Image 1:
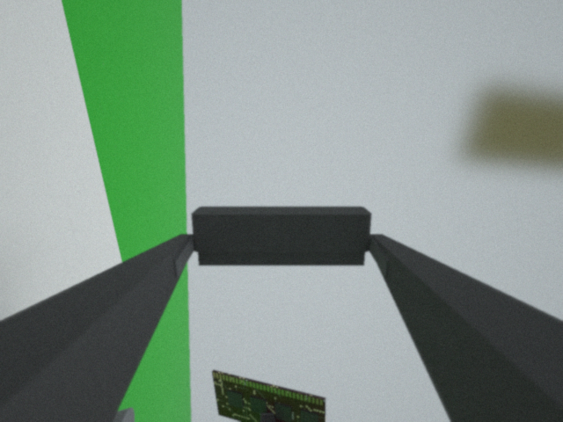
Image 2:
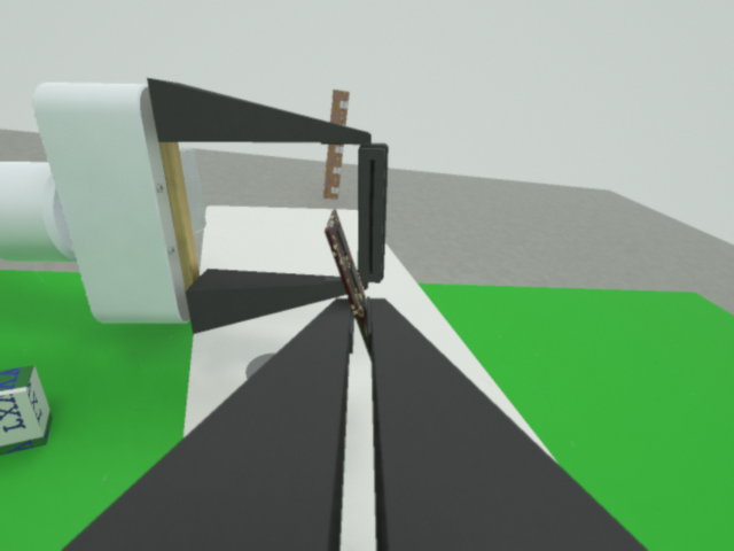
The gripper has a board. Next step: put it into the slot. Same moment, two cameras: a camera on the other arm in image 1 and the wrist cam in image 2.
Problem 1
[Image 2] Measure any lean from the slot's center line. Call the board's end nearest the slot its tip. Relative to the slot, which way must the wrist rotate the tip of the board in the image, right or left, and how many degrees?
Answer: Right, 4 degrees

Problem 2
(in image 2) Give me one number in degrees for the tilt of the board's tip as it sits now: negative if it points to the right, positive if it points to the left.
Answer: +4°

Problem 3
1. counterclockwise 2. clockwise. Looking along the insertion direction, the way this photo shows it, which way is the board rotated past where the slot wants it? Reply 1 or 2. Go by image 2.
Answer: 1

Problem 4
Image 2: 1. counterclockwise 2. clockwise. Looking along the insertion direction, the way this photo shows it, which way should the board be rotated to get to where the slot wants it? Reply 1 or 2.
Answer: 2

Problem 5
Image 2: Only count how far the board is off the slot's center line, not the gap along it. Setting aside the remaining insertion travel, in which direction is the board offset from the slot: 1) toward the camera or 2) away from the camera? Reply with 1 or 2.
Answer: 2

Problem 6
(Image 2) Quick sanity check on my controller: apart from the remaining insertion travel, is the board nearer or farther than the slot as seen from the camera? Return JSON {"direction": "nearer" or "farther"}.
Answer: {"direction": "farther"}

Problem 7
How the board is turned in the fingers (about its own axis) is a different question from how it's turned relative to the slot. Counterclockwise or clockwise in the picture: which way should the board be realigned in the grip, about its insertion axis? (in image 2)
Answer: clockwise

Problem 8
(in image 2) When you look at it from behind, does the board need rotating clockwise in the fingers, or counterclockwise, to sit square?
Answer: clockwise

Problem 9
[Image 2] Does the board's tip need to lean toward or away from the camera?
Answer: It needs to lean toward the camera.

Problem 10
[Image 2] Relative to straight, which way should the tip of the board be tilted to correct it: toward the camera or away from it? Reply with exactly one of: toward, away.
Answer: toward
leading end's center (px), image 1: (265, 383)
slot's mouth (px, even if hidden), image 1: (281, 260)
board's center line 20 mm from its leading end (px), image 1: (267, 411)
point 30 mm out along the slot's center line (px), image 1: (281, 316)
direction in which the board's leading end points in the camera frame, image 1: [-0.05, -0.95, -0.31]
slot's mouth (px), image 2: (371, 220)
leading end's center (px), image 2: (360, 286)
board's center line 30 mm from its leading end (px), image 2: (359, 320)
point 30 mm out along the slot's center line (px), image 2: (367, 236)
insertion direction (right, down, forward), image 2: [0.07, -0.38, 0.92]
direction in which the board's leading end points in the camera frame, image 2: [-0.01, -0.34, 0.94]
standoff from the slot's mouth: 69.3 mm
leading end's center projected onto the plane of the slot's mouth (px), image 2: (370, 235)
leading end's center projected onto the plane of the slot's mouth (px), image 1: (263, 260)
